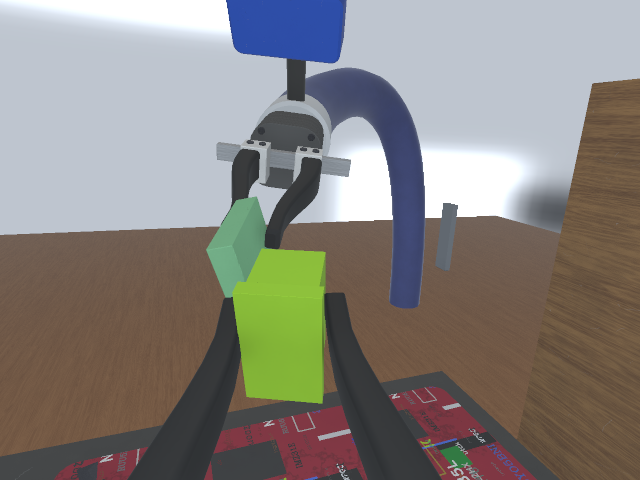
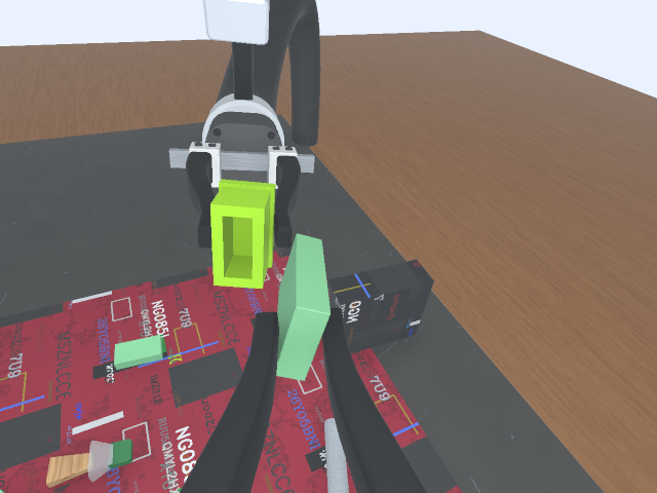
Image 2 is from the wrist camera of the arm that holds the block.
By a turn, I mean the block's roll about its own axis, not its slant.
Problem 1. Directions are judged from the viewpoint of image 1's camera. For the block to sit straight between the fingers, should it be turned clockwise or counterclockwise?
Clockwise
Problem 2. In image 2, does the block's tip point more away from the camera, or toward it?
Away
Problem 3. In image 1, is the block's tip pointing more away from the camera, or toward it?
Toward
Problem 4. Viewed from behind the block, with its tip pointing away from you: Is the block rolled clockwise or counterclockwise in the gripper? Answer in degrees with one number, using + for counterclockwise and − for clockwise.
-19
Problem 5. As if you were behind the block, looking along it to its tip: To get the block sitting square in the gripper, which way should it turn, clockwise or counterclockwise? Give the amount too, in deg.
19 degrees counterclockwise
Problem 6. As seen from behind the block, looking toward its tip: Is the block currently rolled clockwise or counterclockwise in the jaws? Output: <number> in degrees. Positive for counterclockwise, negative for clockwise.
-19
